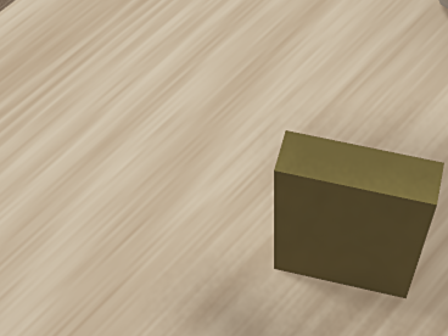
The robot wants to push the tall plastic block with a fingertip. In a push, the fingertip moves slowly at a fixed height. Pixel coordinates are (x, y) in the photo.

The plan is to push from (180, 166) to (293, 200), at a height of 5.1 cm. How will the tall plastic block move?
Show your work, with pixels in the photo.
In the photo, it goes mostly right.
The center of mass is at (350, 221). Projected to the push's height, it's at (351, 217).
The push's line passes through the center of mass.
Pushing right, through the center of mass, slides it with almost no turn.
Answer: It slides along with almost no turn.
